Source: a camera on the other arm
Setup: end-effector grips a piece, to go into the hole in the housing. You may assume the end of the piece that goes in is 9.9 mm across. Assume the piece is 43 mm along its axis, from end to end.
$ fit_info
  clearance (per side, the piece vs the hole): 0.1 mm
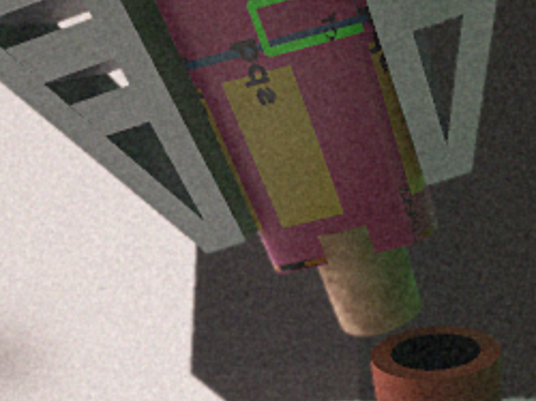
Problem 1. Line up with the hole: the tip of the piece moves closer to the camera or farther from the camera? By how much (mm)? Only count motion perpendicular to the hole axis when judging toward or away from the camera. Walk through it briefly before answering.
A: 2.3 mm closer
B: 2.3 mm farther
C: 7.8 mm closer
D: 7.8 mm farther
Tip at [382, 316], hole at [436, 350]
Gap along the axis ≈ 1.6 mm
Pushed straight in, it lands at [384, 328]
Its miss has a component of 26.2 px farther from the camera
Scale that way ≈ 3.37 px/mm
Offset = 26.2 / 3.37 = 7.8 mm
Answer: C
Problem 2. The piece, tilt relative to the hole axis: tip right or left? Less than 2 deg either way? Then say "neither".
right
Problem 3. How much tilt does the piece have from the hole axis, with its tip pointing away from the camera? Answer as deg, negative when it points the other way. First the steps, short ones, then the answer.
If it were straight, the piece would be seen about 70° from end-on
It's seen about 68° from end-on
Its rear end leans 70 - 68 = 2° closer to the camera, so its tip points farther from the camera
Answer: 2
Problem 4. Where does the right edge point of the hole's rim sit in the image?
[480, 347]
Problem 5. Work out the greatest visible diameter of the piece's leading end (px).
79
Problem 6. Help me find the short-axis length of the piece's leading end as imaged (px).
31
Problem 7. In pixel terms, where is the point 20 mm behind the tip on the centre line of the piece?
[316, 132]
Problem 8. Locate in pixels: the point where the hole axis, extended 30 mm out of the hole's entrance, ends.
[405, 21]
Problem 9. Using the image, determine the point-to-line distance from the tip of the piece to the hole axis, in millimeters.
9.6
